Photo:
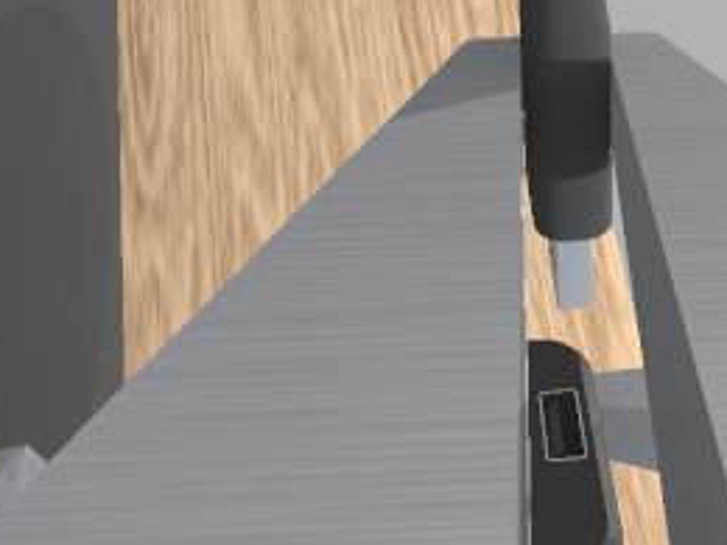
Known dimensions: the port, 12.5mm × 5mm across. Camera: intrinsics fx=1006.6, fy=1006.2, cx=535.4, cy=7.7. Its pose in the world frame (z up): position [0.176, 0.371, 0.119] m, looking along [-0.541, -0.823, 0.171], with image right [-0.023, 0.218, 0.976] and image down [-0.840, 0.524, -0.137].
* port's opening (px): (562, 423)
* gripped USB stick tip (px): (570, 280)
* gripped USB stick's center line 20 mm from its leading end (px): (566, 145)
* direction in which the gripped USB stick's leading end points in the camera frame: [0.04, 0.93, 0.37]
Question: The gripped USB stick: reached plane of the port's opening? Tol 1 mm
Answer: no
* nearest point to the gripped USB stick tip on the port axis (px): (556, 263)
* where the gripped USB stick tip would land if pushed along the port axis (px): (574, 443)
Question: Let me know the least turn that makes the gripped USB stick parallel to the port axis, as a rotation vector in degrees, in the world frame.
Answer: [0, 0, 0]
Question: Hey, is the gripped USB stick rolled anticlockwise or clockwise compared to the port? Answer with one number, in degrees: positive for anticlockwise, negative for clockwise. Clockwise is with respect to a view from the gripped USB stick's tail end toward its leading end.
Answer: 0
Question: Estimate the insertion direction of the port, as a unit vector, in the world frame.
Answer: [-0.98, 0.19, -0.03]
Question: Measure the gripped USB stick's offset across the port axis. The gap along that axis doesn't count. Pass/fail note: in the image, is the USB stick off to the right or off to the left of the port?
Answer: Off to the right
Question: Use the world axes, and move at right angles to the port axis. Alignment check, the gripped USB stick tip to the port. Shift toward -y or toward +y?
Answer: -y
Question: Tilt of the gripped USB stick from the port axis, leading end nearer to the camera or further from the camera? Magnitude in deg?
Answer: 0 degrees
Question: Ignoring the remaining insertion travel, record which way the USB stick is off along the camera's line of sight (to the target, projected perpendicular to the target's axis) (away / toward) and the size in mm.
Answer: Toward, 3.6 mm
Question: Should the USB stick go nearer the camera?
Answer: No
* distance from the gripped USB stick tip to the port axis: 4.0 mm
